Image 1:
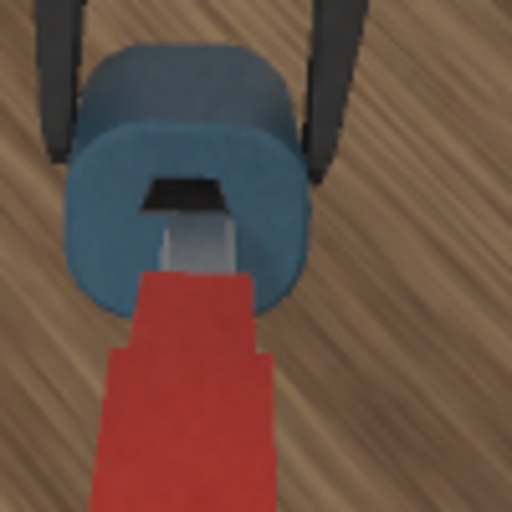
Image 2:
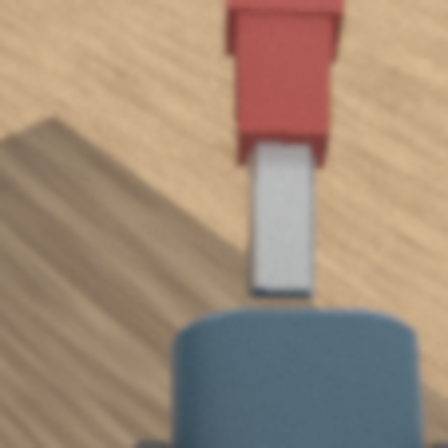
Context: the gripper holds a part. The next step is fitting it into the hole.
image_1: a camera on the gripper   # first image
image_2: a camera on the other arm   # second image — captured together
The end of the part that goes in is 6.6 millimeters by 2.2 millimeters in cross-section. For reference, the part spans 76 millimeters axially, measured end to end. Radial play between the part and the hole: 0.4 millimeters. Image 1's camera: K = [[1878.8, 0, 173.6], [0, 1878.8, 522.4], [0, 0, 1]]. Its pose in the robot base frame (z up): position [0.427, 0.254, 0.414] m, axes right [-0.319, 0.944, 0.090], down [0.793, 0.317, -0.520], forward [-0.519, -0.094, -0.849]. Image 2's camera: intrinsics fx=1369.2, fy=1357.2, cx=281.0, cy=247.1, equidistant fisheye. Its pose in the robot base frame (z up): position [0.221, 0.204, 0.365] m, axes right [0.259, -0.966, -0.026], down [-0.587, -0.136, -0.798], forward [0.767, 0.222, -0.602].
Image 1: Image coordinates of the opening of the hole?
(185, 196)
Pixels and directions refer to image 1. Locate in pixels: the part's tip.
(200, 223)
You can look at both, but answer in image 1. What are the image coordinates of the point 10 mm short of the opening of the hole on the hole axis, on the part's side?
(185, 233)
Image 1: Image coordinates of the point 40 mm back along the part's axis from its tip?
(186, 464)
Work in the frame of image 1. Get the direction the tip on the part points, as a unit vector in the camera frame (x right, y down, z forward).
[0.04, -0.57, 0.82]
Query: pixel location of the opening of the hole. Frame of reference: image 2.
(298, 329)
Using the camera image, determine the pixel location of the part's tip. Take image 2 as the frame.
(281, 293)
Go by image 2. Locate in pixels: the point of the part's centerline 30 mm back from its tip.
(282, 42)
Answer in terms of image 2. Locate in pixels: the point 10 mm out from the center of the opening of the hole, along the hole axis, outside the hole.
(295, 231)
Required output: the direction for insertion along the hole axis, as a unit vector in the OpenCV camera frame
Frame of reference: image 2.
[0.02, 0.92, -0.39]
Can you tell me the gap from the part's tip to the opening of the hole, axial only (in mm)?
4.0 mm
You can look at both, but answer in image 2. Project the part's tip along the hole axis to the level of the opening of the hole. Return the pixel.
(282, 333)
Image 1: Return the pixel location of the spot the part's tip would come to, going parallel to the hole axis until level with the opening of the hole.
(200, 208)
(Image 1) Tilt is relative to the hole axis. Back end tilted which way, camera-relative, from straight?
Away from the camera.
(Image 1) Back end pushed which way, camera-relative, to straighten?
Toward the camera.
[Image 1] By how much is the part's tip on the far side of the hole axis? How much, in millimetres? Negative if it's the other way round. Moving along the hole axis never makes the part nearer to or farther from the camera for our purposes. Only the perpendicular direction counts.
1.2
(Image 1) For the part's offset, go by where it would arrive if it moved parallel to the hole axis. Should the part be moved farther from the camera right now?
No
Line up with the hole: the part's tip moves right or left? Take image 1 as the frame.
Left
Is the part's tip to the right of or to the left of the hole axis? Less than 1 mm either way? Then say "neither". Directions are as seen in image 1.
Right
